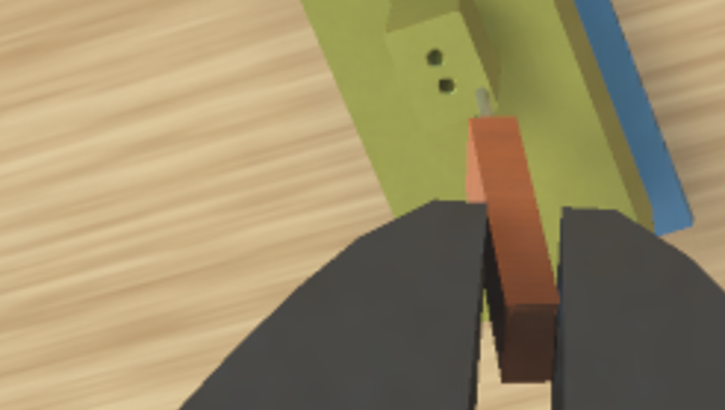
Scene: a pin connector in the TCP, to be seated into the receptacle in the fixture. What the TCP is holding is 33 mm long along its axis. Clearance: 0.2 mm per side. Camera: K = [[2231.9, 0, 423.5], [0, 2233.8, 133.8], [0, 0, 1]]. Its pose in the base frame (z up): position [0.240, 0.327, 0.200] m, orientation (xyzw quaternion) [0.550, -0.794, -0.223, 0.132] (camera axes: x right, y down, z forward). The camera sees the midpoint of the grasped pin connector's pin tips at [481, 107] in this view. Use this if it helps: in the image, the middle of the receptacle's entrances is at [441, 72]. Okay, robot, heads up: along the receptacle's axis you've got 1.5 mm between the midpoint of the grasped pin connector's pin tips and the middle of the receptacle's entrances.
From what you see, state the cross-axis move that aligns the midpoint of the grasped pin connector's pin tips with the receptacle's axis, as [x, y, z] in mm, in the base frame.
[3.2, 2.2, -0.2]
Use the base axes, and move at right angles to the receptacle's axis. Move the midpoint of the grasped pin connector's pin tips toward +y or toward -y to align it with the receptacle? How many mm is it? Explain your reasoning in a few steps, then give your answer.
Move to the right ≈ -3.4 mm, along [-0.44, -0.90, 0.03]
Move away from the viewer ≈ -1.9 mm, along [-0.89, 0.44, 0.07]
y: -3.4 × -0.9 + -1.9 × 0.44 = 2.2 mm
Final answer: 2.2 mm +y
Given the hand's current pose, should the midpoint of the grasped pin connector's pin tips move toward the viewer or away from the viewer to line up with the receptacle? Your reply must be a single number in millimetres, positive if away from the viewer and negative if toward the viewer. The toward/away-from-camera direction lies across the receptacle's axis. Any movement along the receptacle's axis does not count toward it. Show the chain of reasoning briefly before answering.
Leading end at [481, 107], receptacle at [441, 72]
Gap along the axis ≈ 1.5 mm
Pushed straight in, it lands at [482, 99]
Its miss has a component of 22.6 px away from the viewer
Scale that way ≈ 11.69 px/mm
Offset = 22.6 / 11.69 = 1.9 mm
Final answer: -1.9
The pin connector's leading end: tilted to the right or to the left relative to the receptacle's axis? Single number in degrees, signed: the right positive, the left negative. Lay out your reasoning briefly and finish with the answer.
Leading end at [481, 107]
30 mm back along its center line: [526, 320]
If it were straight, that would be at [463, 303]
The difference has a component of 64.3 px to the right
At about 15.29 px/mm, that's 64.3 / 15.29 = 4.2 mm
Its rear end leans asin(4.2 / 30) = 8° that way, so its leading end points to the left
Final answer: -8
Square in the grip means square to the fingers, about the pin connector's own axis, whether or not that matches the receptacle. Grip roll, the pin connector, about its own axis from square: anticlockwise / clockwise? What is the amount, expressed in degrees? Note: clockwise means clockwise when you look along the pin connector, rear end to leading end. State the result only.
0°
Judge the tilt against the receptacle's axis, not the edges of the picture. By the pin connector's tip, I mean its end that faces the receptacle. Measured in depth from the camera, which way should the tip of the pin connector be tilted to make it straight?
Away from the camera
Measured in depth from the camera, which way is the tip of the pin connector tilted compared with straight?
Toward the camera
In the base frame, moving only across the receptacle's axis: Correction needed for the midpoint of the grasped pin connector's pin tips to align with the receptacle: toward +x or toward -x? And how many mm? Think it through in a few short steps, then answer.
Move to the right ≈ -3.4 mm, along [-0.44, -0.90, 0.03]
Move away from the viewer ≈ -1.9 mm, along [-0.89, 0.44, 0.07]
x: -3.4 × -0.44 + -1.9 × -0.89 = 3.2 mm
Final answer: 3.2 mm +x
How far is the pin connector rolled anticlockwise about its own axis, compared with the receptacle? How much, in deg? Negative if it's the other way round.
-23
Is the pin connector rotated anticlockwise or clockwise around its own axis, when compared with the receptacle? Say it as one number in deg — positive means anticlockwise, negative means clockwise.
-23
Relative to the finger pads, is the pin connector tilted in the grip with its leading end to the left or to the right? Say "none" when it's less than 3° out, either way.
Left
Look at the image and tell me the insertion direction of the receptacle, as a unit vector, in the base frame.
[-0.08, 0.00, -1.00]
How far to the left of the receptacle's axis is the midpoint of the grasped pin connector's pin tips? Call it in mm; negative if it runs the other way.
-3.4
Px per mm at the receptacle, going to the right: 12.9
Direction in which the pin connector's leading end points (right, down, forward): [-0.07, -0.48, 0.88]
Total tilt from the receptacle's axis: 8°
